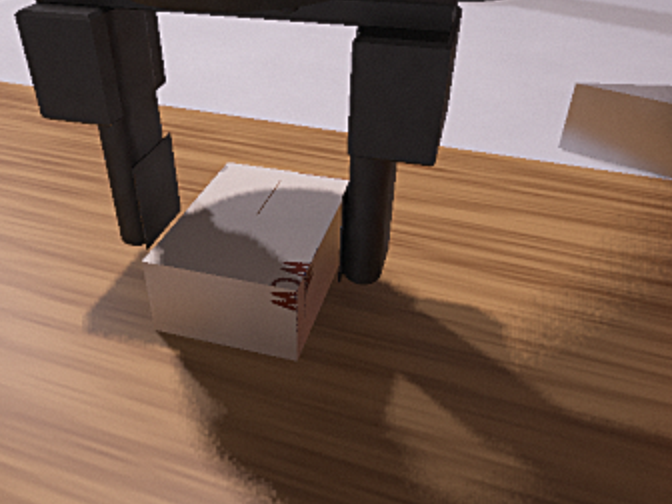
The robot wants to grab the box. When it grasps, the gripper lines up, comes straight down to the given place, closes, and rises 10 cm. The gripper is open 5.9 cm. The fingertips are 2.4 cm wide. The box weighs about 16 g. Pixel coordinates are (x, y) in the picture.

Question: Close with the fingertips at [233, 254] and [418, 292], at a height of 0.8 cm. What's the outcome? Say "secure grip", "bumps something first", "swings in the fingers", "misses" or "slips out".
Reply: bumps something first
